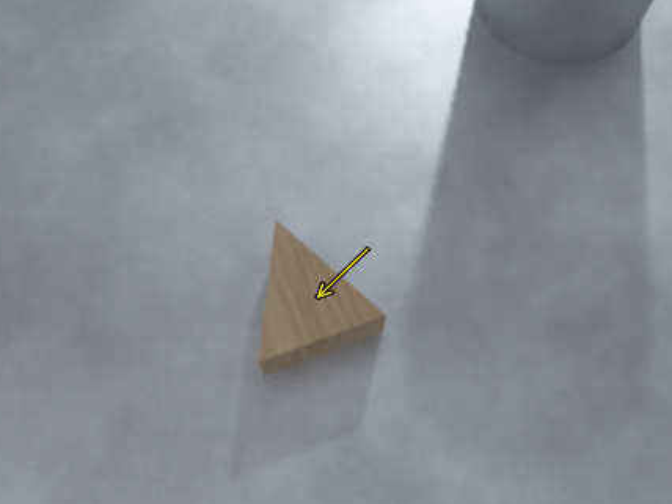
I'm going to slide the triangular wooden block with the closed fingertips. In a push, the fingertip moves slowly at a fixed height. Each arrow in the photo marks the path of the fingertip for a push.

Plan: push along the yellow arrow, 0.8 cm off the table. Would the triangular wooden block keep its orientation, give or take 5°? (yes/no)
yes
